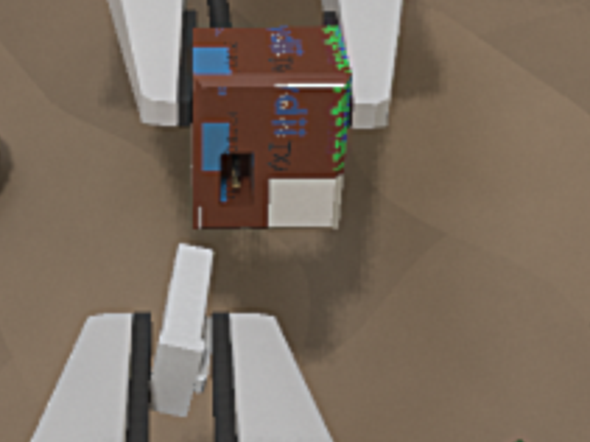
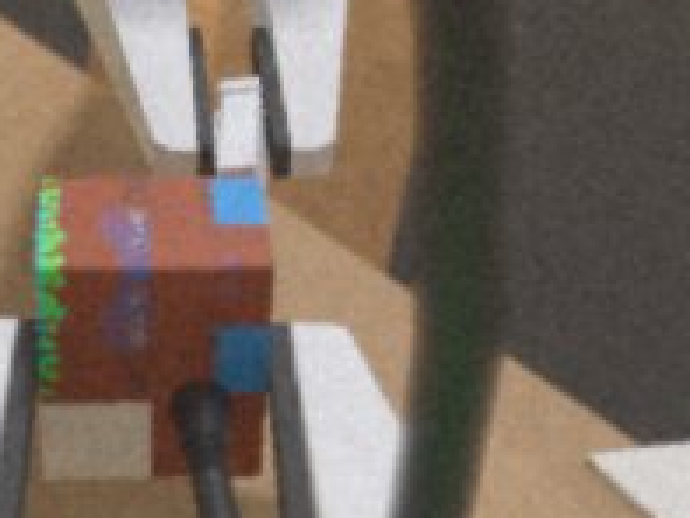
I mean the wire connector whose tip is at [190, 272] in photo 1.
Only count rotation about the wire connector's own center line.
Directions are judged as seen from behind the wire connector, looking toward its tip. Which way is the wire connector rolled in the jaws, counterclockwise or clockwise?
clockwise
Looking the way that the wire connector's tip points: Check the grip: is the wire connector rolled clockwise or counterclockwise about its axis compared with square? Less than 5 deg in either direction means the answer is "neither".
clockwise
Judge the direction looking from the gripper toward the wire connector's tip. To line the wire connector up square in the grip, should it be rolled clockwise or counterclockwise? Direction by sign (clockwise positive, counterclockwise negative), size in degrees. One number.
-10
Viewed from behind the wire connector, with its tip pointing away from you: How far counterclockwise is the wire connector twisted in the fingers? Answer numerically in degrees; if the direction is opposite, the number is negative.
-10
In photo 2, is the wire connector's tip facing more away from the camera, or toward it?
toward
